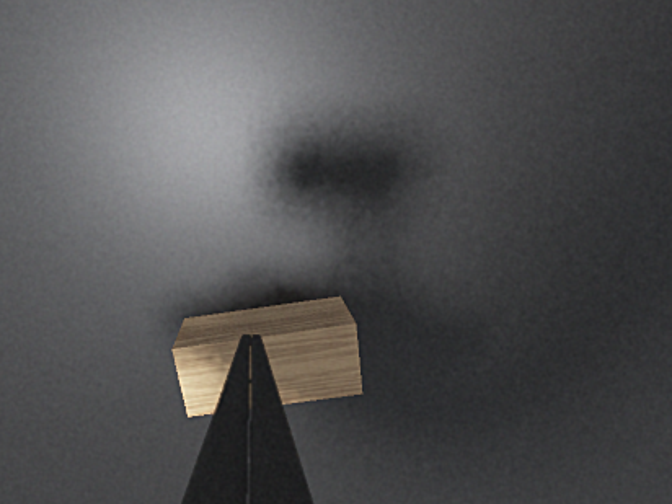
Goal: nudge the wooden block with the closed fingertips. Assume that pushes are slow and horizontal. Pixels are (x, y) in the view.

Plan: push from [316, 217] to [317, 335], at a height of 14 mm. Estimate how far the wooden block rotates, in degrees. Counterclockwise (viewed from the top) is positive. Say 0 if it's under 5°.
-19

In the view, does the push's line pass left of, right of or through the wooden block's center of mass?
Right of it

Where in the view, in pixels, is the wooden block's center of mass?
[267, 353]

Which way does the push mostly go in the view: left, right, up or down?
down
